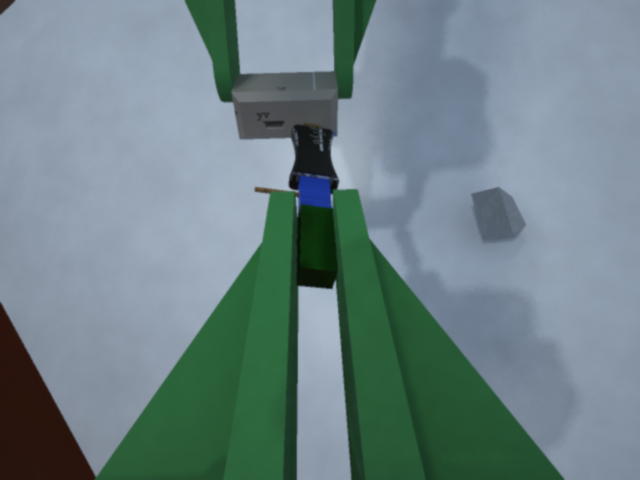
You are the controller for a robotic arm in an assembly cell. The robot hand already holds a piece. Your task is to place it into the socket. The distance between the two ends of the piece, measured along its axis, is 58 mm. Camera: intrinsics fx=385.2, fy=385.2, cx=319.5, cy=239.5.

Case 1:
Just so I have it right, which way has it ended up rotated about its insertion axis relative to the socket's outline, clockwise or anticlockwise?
Clockwise
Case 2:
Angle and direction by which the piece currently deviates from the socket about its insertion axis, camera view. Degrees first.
11.3° clockwise
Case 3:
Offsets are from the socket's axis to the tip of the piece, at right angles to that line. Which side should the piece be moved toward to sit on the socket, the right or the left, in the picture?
left
